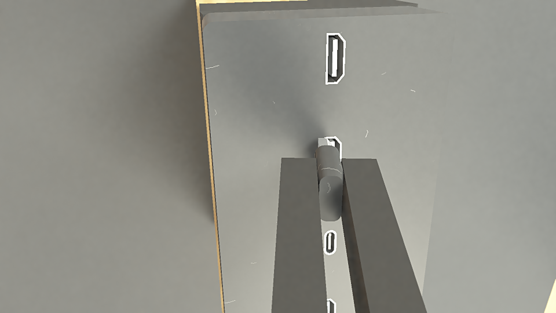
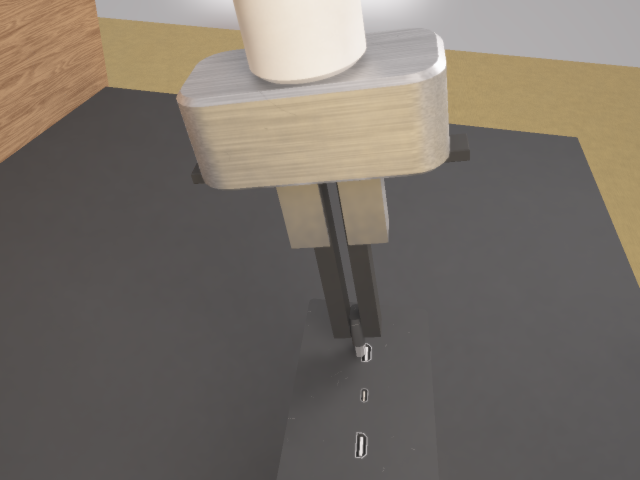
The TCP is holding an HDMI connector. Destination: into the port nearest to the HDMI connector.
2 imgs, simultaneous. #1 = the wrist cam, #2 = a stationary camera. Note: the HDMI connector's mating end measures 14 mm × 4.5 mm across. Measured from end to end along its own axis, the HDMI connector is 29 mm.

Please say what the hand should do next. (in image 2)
Tilt the HDMI connector's tail end 11.3 degrees right, pivoting on its tip. Move the HDMI connector 3.2 mm right and 1.0 mm to the near side. Then push it straight in.
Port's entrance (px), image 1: [332, 158]
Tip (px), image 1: [324, 157]
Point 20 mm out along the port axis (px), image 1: [350, 184]
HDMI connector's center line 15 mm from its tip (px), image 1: [327, 177]
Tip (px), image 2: [361, 349]
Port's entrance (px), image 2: [366, 352]
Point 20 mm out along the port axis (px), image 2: [369, 327]
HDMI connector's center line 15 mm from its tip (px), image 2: [358, 330]
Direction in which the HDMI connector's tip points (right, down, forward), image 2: [0.15, 0.83, 0.53]
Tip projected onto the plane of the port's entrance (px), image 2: [361, 350]
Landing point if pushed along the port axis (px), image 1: [323, 156]
